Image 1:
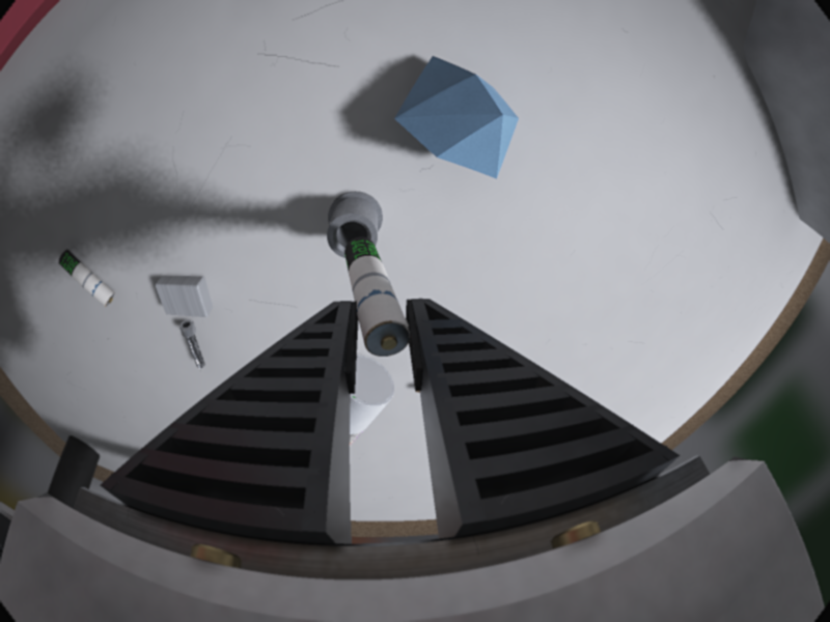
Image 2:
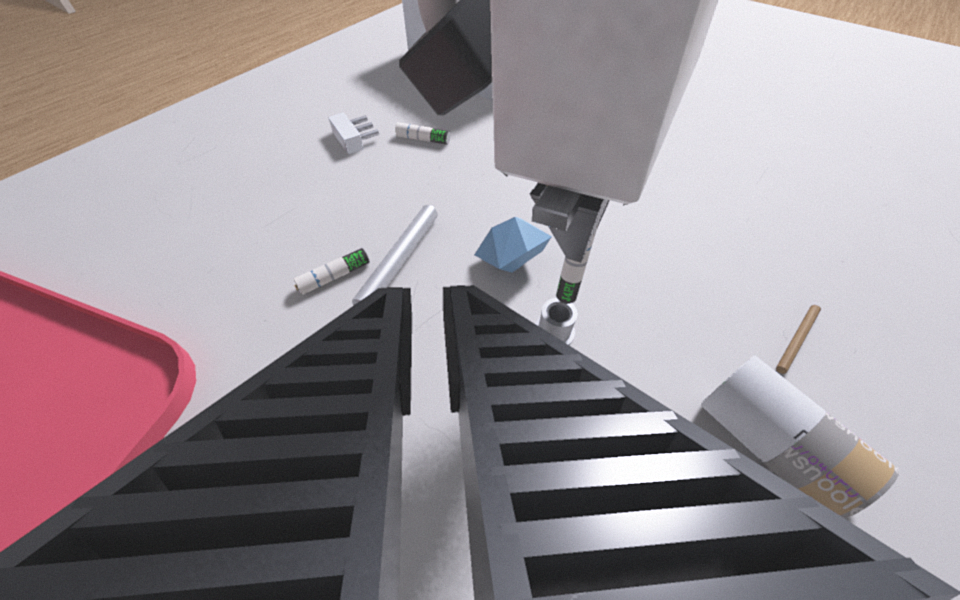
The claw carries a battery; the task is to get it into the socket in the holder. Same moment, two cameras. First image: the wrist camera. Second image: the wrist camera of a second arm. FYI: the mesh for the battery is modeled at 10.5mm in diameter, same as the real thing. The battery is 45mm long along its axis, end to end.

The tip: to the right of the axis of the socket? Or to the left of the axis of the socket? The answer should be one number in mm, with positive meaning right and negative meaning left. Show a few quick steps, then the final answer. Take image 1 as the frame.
Tip at (360, 251), socket at (352, 237)
Gap along the axis ≈ 9.2 mm
Pushed straight in, it lands at (361, 238)
Its miss has a component of 9.4 px right
Scale that way ≈ 2.82 px/mm
Offset = 9.4 / 2.82 = 3.3 mm
=> 3.3
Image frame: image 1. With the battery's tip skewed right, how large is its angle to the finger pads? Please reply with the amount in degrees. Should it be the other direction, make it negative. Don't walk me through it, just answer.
-10
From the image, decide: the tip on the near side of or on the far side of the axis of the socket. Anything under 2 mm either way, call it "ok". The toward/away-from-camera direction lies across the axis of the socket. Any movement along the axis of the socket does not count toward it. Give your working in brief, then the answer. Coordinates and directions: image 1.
Image 1: tip at (360, 251), socket at (352, 237)
Image 2: tip at (566, 297), socket at (559, 312)
Let g be the gap along the axis, d the offset away from image 1's camera, and s the offset to the right in image 1
s ≈ 3.3 mm
In image 1 it looks 4.1 mm out along the axis: 0.45 g + 0.89 d - 0.03 s = 4.1
In image 2 it looks 8.0 mm out along the axis: 0.6 g - 0.24 d + 0.77 s = 8.0
Solving: g = 9.1 mm, d = 0.1 mm
=> ok
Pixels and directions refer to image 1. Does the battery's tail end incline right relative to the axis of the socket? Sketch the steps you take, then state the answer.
Tip at (360, 251)
30 mm back along its center line: (376, 303)
If it were straight, that would be at (355, 309)
The difference has a component of 20.3 px right
At about 3.98 px/mm, that's 20.3 / 3.98 = 5.1 mm
Its tail end leans asin(5.1 / 30) = 10° that way, so its tip points left
=> Yes
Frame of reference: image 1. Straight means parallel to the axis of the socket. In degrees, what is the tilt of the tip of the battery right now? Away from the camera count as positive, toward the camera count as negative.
+4°
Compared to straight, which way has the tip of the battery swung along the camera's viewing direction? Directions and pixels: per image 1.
Away from the camera
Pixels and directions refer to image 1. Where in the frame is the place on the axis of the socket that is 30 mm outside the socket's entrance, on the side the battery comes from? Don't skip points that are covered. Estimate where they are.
(344, 286)
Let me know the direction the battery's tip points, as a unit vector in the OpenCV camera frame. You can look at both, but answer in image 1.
[-0.28, -0.59, 0.76]
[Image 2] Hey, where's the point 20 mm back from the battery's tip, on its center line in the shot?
(574, 265)
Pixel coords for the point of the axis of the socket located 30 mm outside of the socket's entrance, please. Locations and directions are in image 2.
(570, 274)
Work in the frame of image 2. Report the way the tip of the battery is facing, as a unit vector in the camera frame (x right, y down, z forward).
[-0.04, 0.73, 0.69]
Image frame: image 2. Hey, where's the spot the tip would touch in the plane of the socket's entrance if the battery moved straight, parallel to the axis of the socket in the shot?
(562, 307)
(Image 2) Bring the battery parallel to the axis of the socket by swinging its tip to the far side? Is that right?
Yes
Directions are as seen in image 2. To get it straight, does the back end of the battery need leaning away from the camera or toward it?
Toward the camera
